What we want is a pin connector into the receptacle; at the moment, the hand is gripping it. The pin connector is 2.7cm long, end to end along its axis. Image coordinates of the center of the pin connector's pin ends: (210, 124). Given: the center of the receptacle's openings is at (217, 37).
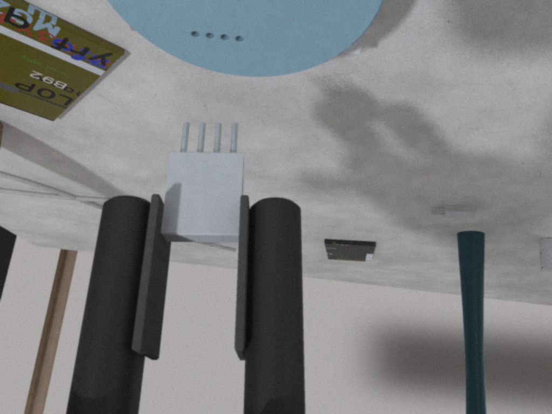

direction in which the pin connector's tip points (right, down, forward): [0.00, -0.91, 0.42]
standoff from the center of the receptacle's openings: 24 mm
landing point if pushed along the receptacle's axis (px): (224, 39)
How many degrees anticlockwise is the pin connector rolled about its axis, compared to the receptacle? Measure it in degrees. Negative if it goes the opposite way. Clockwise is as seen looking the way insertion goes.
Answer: 2
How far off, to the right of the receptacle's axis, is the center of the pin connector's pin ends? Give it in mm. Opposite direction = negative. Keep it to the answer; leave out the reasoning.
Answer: 2
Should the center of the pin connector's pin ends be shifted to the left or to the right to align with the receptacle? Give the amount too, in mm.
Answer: 2 mm left
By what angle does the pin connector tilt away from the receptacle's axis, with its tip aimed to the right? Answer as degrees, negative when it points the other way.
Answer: -4
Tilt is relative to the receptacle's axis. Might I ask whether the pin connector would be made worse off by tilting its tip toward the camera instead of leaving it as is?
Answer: No
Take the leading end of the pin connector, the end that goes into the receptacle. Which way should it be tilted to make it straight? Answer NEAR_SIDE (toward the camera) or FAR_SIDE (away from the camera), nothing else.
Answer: NEAR_SIDE
